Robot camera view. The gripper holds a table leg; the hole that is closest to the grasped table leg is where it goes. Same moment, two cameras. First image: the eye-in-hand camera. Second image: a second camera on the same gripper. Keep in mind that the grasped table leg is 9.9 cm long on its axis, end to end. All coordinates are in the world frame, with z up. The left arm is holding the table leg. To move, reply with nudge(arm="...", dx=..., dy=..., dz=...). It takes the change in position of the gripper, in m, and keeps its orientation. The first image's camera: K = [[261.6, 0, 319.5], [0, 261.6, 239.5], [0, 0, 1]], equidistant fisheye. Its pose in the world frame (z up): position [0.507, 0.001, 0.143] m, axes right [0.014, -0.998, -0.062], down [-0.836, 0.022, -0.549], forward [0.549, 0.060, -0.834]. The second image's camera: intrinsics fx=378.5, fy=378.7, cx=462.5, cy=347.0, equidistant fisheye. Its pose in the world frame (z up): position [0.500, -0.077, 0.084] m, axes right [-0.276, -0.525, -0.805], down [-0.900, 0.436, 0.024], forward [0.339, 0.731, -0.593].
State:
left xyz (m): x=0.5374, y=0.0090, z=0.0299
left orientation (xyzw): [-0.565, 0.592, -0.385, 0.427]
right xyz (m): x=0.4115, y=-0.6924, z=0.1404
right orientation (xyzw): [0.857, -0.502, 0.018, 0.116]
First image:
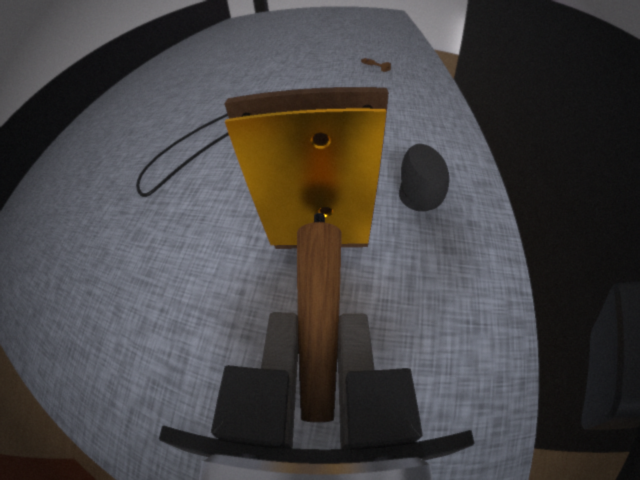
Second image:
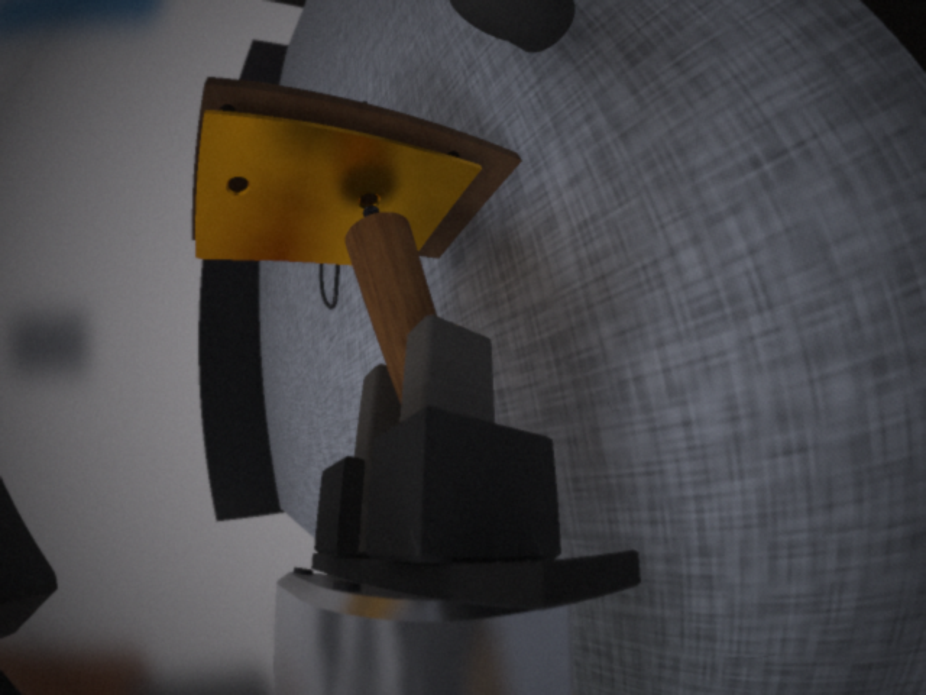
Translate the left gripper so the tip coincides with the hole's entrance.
nudge(arm="left", dx=0.0011, dy=-0.0034, dz=0.0017)
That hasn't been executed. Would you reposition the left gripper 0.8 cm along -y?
nudge(arm="left", dx=0.0000, dy=-0.0080, dz=0.0000)
